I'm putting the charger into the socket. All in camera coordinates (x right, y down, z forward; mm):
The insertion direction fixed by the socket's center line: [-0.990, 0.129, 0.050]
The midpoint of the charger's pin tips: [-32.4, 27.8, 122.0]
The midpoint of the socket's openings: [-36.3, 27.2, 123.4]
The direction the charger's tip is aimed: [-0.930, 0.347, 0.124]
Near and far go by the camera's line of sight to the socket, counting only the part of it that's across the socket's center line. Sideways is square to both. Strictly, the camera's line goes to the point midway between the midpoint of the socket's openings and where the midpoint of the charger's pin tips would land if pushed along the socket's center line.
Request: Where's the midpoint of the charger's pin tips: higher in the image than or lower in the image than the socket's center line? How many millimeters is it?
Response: 1 mm lower

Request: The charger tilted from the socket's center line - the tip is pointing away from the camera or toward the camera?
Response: Away

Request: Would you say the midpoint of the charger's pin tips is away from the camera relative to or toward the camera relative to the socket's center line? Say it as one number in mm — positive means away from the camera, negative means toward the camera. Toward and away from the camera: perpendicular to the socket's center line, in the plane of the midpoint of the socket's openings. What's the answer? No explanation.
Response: -1

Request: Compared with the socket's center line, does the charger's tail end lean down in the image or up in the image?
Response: Up
